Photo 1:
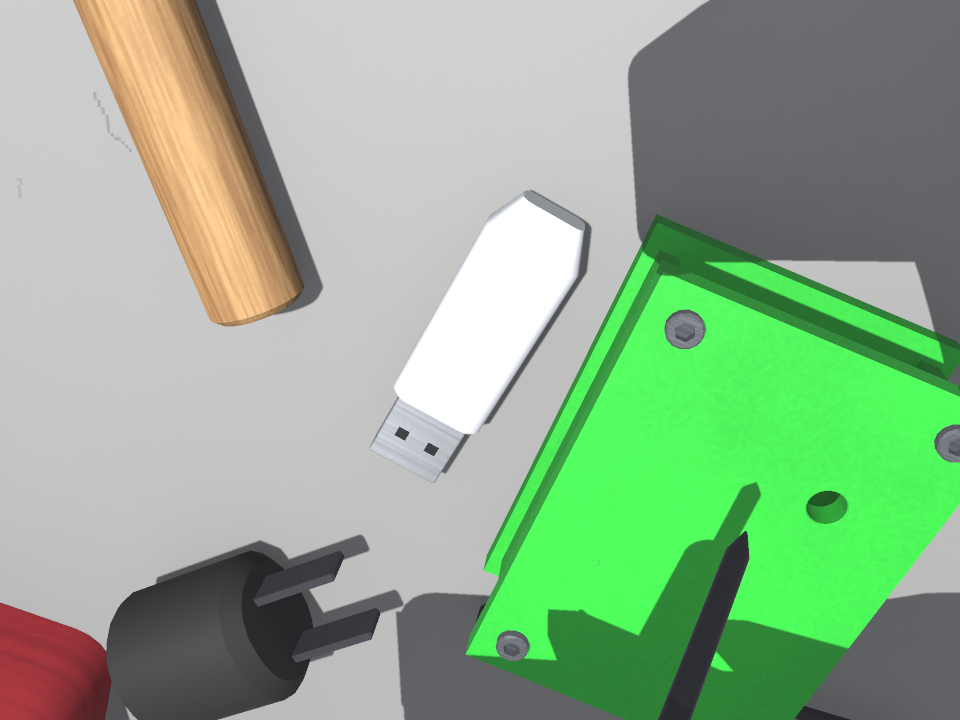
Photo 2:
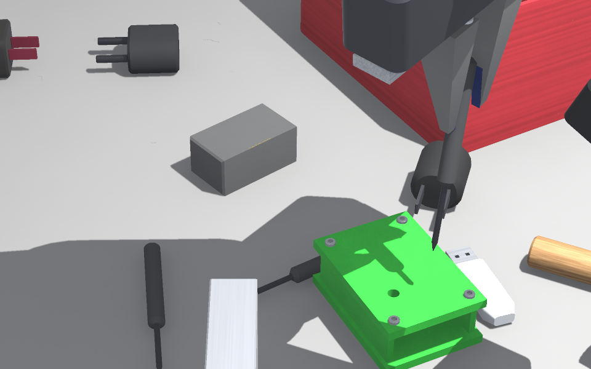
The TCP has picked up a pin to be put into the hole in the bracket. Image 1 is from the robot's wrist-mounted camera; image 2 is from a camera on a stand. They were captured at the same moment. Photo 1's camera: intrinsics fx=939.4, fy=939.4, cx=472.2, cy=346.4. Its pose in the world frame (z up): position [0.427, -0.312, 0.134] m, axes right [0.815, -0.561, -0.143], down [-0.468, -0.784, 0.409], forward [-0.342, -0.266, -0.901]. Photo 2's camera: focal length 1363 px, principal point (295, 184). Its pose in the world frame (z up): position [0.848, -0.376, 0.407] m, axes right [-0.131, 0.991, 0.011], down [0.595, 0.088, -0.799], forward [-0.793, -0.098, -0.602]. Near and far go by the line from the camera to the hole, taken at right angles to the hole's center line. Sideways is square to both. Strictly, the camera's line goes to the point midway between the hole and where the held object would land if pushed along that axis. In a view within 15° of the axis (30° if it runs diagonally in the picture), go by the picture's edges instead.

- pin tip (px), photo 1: (745, 532)
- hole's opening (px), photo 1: (827, 508)
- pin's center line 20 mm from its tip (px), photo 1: (695, 665)
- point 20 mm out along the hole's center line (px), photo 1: (862, 609)
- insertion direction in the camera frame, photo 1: [0.14, -0.41, 0.90]
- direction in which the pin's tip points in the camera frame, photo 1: [0.46, -0.48, 0.75]
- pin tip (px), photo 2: (433, 250)
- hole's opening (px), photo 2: (393, 292)
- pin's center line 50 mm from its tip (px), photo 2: (453, 136)
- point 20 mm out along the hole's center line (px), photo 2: (396, 256)
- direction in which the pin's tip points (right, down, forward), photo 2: [-0.14, 0.94, 0.30]
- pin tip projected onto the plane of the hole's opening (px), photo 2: (429, 286)
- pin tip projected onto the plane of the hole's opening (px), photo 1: (727, 442)
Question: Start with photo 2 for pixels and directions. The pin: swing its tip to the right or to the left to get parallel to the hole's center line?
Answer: right
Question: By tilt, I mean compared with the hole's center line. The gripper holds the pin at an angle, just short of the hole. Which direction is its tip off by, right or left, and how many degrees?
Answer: Left, 5 degrees
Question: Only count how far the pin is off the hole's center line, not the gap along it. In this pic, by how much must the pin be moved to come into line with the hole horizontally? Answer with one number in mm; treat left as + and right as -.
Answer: +15 mm
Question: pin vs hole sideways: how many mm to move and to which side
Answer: 15 mm, left
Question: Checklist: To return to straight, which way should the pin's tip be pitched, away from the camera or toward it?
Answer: The tip should be pitched 20° away from the camera.
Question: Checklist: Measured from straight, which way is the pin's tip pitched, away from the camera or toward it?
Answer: The tip is pitched 20° toward the camera.
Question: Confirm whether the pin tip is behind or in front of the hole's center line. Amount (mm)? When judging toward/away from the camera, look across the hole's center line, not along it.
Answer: behind, 6 mm
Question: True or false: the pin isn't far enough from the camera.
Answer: False
